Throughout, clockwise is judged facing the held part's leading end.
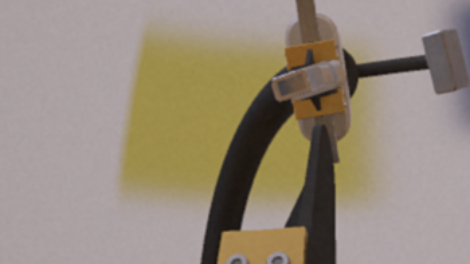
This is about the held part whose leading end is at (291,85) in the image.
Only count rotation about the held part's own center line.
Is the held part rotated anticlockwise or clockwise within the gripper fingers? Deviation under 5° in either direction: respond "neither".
anticlockwise

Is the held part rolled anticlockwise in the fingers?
yes
